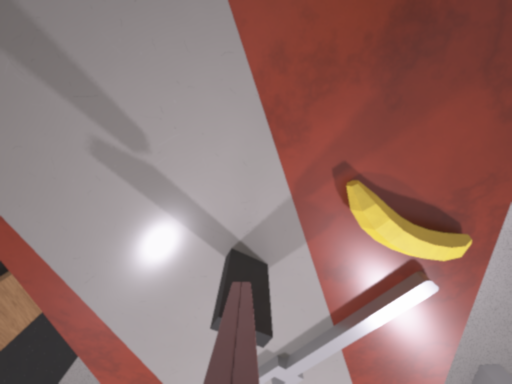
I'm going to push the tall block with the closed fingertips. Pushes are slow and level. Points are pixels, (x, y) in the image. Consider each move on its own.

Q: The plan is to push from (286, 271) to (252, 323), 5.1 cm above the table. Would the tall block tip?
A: Yes

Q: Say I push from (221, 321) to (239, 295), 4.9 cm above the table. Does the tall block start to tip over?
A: Yes
